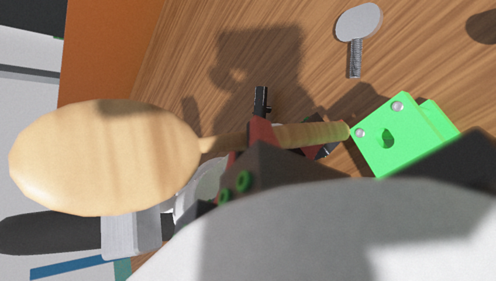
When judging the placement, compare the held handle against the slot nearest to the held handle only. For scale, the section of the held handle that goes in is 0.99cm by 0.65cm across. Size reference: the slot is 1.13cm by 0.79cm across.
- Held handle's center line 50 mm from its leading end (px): x=280, y=137
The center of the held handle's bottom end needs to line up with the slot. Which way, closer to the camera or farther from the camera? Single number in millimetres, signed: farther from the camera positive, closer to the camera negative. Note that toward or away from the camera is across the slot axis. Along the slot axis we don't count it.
-10.9
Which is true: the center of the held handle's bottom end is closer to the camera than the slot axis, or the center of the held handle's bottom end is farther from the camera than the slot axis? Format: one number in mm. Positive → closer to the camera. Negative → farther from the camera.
-10.9
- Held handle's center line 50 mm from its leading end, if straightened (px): x=273, y=124
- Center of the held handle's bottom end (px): x=346, y=130
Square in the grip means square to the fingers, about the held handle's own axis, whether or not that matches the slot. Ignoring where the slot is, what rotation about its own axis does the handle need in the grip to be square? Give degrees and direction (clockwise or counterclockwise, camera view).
18° counterclockwise
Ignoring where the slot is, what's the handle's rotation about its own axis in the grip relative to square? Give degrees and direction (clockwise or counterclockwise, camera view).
18° clockwise
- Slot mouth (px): x=384, y=138
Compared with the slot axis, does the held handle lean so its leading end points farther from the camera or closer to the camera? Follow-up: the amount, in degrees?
Farther, 5°
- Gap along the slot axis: 17.8 mm
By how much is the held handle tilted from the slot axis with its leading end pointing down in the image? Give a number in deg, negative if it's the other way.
-5
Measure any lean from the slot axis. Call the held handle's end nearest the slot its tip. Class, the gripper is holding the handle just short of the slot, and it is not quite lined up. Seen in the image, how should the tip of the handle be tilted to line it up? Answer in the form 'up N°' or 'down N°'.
down 5°
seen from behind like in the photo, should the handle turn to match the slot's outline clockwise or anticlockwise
anticlockwise
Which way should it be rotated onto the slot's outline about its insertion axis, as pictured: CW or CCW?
CCW
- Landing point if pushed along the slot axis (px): x=364, y=131
